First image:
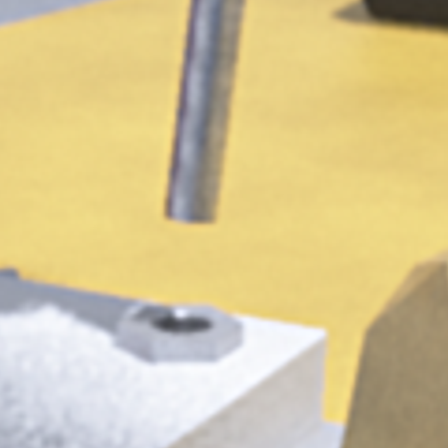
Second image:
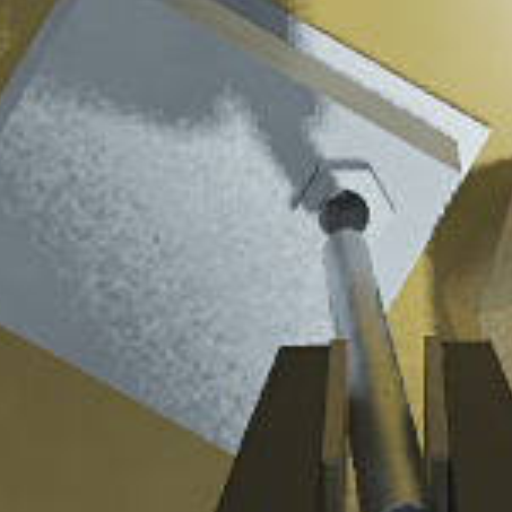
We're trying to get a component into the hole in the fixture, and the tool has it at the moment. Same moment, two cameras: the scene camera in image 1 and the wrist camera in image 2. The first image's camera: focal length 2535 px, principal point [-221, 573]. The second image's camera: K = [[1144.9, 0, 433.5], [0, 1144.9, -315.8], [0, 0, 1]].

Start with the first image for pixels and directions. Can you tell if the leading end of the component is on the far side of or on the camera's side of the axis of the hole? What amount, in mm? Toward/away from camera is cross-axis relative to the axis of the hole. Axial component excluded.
Far side, 0.9 mm
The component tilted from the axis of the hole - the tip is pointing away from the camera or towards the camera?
Towards
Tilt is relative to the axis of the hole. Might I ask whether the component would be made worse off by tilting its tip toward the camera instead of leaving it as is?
Yes
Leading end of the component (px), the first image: [190, 218]
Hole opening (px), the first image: [181, 322]
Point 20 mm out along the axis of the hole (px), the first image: [185, 194]
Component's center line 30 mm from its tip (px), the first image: [216, 13]
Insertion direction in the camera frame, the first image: [0.04, 0.91, 0.42]
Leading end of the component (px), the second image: [345, 253]
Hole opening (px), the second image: [343, 215]
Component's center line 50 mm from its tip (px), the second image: [374, 394]
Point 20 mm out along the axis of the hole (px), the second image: [339, 270]
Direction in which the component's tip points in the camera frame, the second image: [-0.15, 0.12, 0.98]
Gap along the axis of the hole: 15.9 mm
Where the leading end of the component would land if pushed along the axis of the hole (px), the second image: [348, 210]
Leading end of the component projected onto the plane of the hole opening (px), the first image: [187, 320]
